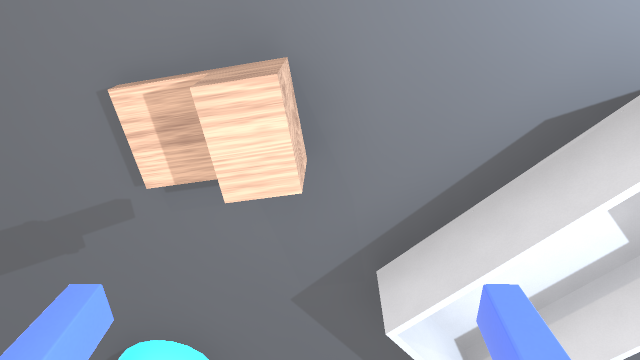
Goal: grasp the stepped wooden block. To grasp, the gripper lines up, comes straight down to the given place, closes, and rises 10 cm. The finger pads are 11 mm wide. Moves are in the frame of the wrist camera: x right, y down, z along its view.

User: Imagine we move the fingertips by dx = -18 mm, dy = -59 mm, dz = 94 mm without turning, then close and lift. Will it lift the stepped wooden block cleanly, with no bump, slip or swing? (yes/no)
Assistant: yes

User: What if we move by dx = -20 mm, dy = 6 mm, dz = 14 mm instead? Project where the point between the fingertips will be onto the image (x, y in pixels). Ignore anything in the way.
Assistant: (212, 310)

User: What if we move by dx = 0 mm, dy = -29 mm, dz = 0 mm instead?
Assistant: (290, 168)

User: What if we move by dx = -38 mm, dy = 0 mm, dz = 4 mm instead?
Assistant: (122, 298)

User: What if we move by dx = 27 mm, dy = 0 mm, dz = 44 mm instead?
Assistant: (385, 262)

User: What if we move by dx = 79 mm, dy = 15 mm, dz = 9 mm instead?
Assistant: (623, 353)
